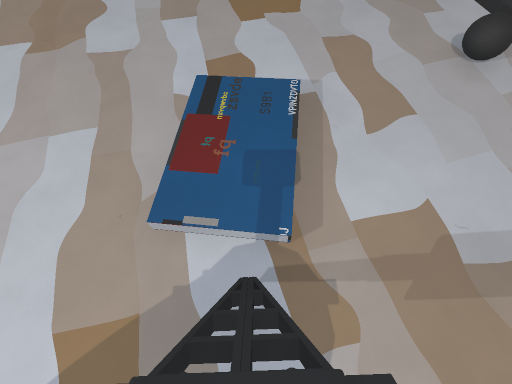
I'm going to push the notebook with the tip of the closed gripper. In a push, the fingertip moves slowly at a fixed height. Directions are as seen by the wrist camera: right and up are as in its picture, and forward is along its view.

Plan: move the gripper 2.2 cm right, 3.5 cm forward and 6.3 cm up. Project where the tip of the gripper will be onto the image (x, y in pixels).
(279, 183)

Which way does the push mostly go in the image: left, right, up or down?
up

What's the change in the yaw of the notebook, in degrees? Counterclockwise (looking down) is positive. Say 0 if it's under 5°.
16
